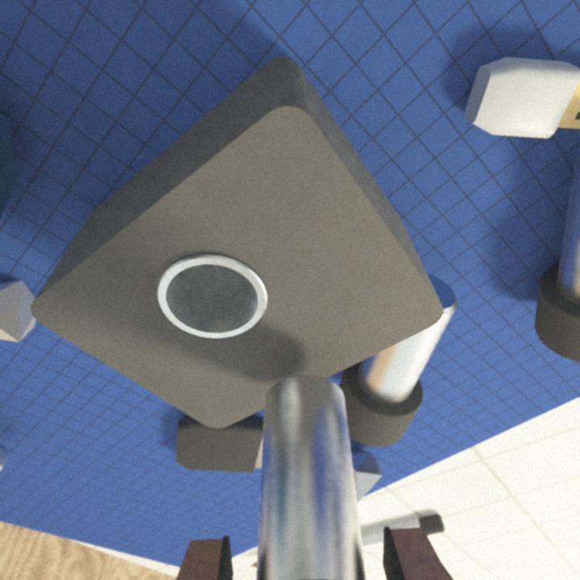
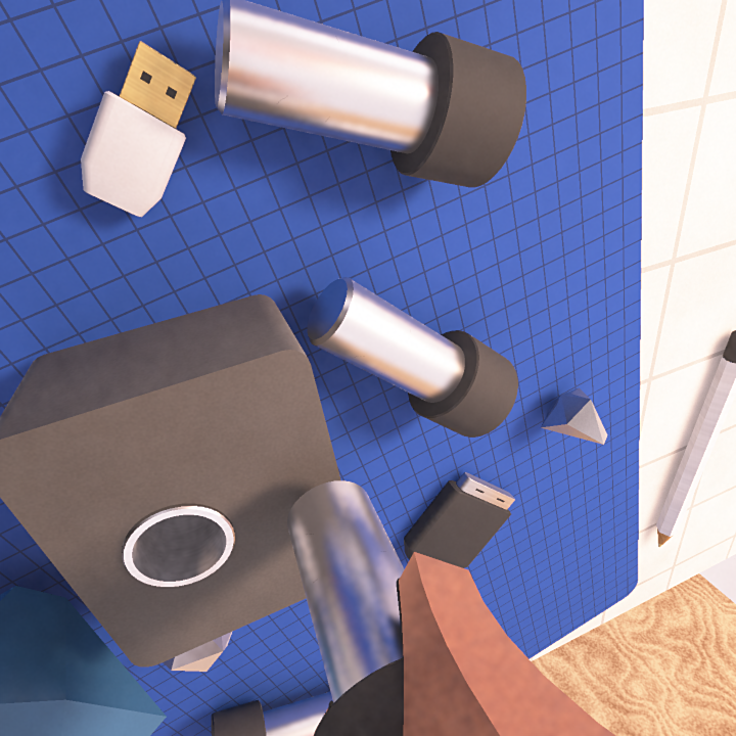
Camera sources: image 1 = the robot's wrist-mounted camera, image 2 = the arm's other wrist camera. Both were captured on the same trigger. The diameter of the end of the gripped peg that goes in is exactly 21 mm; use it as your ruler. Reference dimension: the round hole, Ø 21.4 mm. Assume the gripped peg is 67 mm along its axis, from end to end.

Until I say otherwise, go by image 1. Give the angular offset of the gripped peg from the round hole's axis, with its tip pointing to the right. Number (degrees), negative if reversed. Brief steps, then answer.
Tip at (304, 397)
30 mm back along its center line: (308, 514)
If it were straight, that would be at (313, 514)
The difference has a component of 5.0 px to the left
At about 4.69 px/mm, that's 5.0 / 4.69 = 1.1 mm
Its back end leans asin(1.1 / 30) = 2° that way, so its tip points to the right
Final answer: 2

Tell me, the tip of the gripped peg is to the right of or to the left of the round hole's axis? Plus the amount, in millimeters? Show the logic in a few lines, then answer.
Tip at (304, 397), round hole at (212, 301)
Gap along the axis ≈ 6.9 mm
Pushed straight in, it lands at (302, 376)
Its miss has a component of 90.9 px to the right
Scale that way ≈ 3.91 px/mm
Offset = 90.9 / 3.91 = 23.2 mm
Final answer: 23.2 mm right

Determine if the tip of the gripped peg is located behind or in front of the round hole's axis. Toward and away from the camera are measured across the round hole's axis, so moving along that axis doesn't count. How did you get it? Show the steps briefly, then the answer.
Image 1: tip at (304, 397), round hole at (212, 301)
Image 2: tip at (328, 511), round hole at (180, 549)
Let g be the gap along the axis, d the offset away from image 1's camera, and s the offset to the right in image 1
s ≈ 23.3 mm
In image 1 it looks 21.9 mm out along the axis: 0.66 g + 0.74 d - 0.13 s = 21.9
In image 2 it looks 34.1 mm across the axis (right is positive): 0.93 d + 0.35 s = 34.1
Solving: g = 6.5 mm, d = 27.9 mm
Final answer: behind
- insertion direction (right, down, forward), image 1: [-0.04, -0.64, 0.77]
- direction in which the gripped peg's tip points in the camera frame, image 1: [0.00, -0.64, 0.77]
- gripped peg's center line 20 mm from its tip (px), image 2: (353, 577)
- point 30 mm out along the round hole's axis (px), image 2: (183, 668)
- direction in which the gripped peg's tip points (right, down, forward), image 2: [-0.34, -0.46, 0.82]
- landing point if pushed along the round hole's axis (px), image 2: (320, 492)

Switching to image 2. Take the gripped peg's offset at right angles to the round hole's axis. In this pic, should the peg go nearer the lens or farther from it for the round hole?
Farther
